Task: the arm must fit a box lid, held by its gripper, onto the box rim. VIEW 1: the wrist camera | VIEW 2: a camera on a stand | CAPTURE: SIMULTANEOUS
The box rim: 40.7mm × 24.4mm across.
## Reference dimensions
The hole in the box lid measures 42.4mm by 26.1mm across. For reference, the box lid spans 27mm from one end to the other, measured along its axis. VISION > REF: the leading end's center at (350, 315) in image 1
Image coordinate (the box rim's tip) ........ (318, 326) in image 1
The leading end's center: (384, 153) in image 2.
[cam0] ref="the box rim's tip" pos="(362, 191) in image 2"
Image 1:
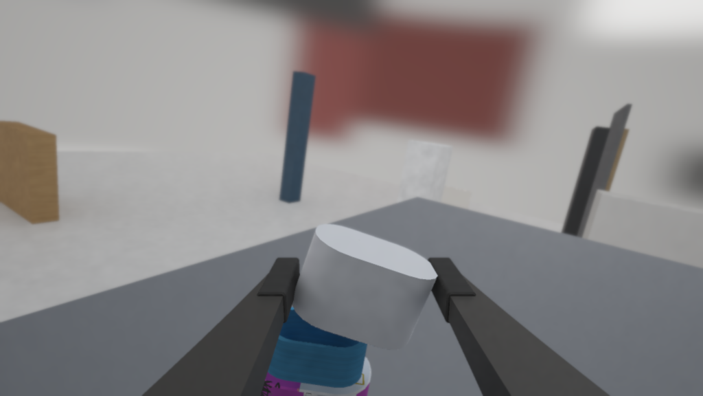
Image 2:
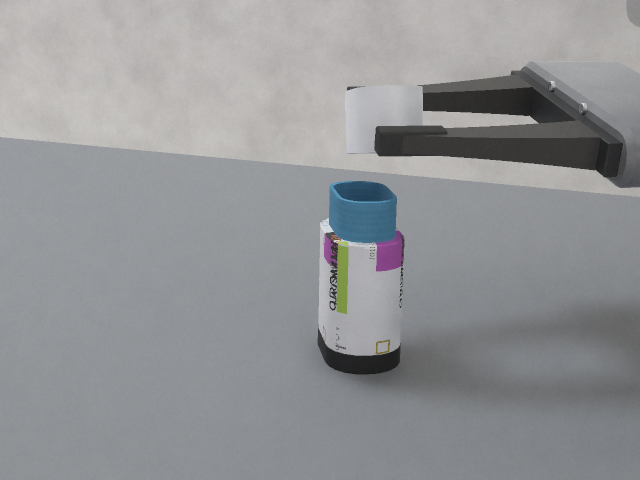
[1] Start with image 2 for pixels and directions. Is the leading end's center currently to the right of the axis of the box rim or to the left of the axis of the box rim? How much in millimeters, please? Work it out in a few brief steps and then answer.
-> Leading end at (384, 153), box rim at (362, 191)
Gap along the axis ≈ 14.0 mm
Pushed straight on, it lands at (383, 185)
Its miss has a component of 20.4 px right
Scale that way ≈ 2.37 px/mm
Offset = 20.4 / 2.37 = 8.6 mm
Answer: Right, 8.6 mm
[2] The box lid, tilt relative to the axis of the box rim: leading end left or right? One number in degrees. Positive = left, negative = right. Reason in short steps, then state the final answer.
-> Leading end at (384, 153)
20 mm back along its center line: (383, 105)
If it were straight, that would be at (385, 105)
The difference has a component of 2.5 px left
At about 2.38 px/mm, that's 2.5 / 2.38 = 1.1 mm
Its top leans asin(1.1 / 20) = 3° that way, so its leading end points right
Answer: -3
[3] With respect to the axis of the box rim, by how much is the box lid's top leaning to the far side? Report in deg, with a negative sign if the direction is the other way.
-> 11
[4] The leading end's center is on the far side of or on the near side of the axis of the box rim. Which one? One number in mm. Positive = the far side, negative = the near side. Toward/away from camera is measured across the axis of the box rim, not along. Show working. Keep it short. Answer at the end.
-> Image 2: leading end at (384, 153), box rim at (362, 191)
Image 1: leading end at (350, 315), box rim at (318, 326)
Let g be the gap along the axis, d the offset away from image 2's camera, and s the offset to the right in image 2
s ≈ 8.6 mm
In image 2 it looks 16.6 mm out along the axis: 0.97 g + 0.22 d = 16.6
In image 1 it looks 10.8 mm across the axis (right is positive): 0.97 d - 0.25 s = 10.8
Solving: g = 14.1 mm, d = 13.4 mm
Answer: 13.4
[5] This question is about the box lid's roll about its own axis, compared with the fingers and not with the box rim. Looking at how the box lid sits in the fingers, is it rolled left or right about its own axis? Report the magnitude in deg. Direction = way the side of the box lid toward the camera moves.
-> 0°
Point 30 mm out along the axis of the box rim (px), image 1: (329, 257)
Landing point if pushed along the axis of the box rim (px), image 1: (345, 349)
